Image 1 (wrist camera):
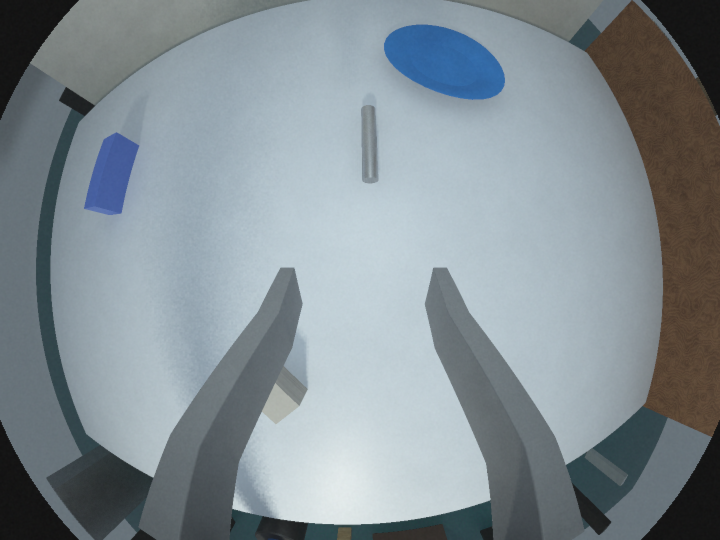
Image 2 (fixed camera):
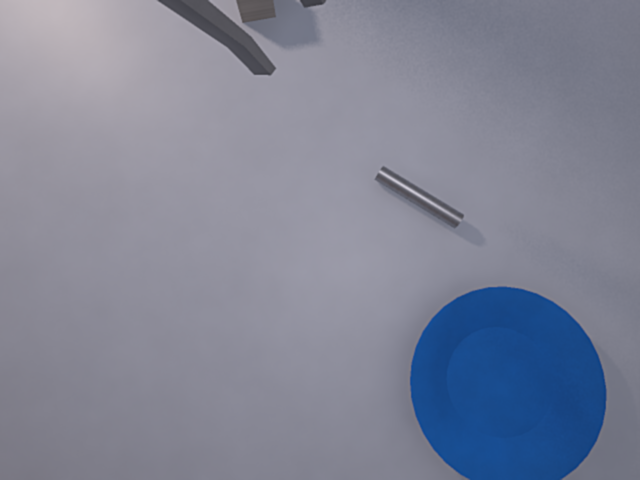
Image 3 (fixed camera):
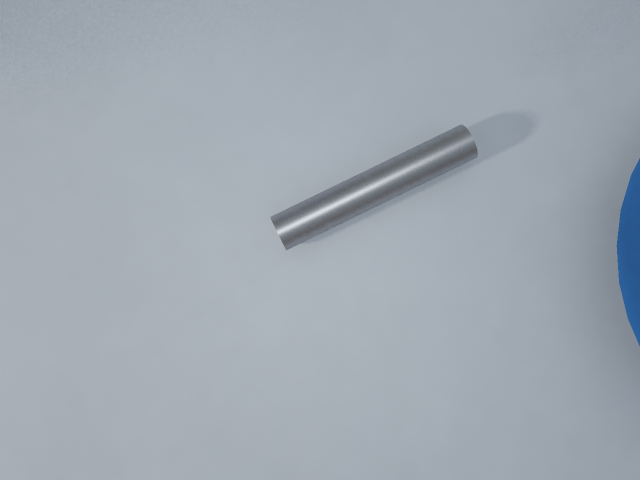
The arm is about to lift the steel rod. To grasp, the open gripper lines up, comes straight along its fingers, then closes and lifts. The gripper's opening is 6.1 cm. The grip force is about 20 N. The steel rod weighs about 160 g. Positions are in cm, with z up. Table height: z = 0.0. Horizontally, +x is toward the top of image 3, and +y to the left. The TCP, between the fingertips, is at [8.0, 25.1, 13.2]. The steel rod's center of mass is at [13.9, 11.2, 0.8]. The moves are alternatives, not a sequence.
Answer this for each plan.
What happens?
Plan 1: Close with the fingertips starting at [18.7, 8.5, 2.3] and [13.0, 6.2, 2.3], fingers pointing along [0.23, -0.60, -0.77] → It slips out as the fingers close.
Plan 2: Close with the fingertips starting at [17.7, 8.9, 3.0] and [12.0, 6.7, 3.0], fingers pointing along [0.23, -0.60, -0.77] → The fingers miss it, and close on air.
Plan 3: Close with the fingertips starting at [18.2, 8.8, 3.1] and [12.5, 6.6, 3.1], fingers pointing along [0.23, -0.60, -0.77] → The fingers miss it, and close on air.
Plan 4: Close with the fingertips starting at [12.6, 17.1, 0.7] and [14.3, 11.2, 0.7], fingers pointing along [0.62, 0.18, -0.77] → A finger hits the steel rod on the way in.
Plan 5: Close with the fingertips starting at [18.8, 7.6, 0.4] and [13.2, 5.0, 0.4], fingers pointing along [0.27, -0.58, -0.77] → A finger hits the table on the way in.
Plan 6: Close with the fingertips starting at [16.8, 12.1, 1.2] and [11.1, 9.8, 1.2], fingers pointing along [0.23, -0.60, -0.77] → It's held firmly, and lifts cleanly.
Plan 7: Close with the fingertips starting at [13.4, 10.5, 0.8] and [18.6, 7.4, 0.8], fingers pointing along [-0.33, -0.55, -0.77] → A finger hits the steel rod on the way in.
